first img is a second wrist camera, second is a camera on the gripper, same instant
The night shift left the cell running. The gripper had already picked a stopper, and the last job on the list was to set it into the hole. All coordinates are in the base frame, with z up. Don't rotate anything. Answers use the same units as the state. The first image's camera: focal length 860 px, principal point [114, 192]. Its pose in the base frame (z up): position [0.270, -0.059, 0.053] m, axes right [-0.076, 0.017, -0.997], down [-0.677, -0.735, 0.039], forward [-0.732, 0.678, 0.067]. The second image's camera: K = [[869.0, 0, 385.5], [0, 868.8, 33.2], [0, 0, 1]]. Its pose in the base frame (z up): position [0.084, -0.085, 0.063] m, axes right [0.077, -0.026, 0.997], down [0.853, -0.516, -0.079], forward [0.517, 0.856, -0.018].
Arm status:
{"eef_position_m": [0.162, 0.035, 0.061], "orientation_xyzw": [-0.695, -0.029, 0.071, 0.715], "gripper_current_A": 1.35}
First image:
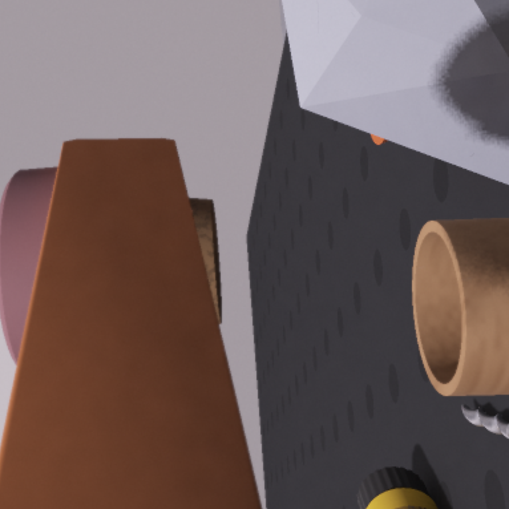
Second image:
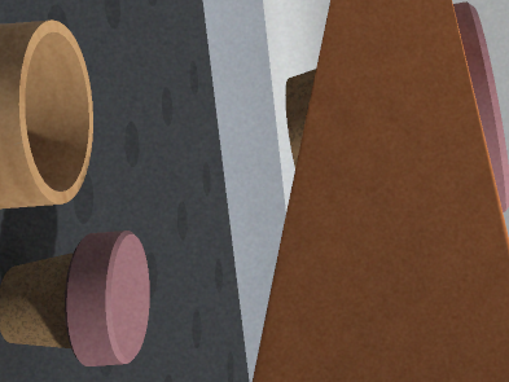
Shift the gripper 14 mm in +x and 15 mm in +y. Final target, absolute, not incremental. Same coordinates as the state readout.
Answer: [0.176, 0.050, 0.061]
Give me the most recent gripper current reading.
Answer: 1.35 A
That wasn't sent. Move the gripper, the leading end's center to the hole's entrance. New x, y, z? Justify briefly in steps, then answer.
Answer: Now at [0.162, 0.035, 0.061]
Move by [-0.010, -0.003, -0.034]
x: 0.162 - 0.010 = 0.152
y: 0.035 - 0.003 = 0.032
z: 0.061 - 0.034 = 0.027
So: [0.152, 0.032, 0.027]
